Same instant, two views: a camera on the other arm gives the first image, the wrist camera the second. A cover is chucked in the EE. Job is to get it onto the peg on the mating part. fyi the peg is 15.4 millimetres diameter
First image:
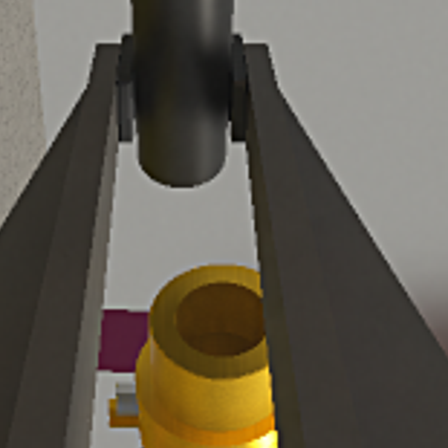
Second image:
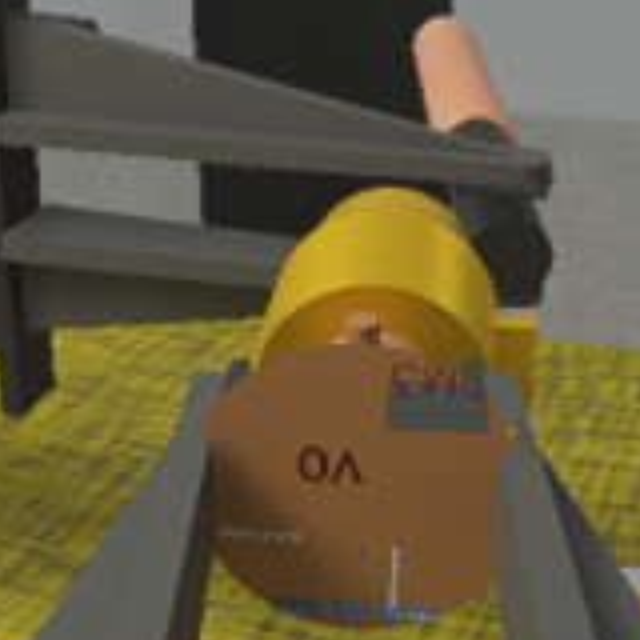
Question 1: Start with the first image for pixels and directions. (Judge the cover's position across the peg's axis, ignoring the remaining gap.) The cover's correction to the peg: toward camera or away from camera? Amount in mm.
Away from camera, 21.0 mm.

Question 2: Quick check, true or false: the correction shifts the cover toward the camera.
False

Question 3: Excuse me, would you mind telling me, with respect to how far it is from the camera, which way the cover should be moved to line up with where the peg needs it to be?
Farther from the camera

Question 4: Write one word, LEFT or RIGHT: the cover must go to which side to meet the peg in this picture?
LEFT

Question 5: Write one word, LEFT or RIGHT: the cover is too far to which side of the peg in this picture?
RIGHT

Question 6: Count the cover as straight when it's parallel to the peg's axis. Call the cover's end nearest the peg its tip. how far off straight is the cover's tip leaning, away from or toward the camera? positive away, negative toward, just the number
+5°

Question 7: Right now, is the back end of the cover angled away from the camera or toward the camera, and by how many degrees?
Toward the camera, 5 degrees
